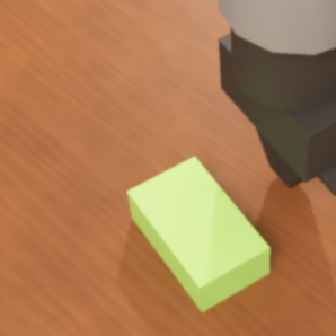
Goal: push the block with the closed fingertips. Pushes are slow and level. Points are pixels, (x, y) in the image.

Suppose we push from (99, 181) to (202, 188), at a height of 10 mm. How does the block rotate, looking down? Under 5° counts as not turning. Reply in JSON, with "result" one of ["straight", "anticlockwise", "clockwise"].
{"result": "clockwise"}
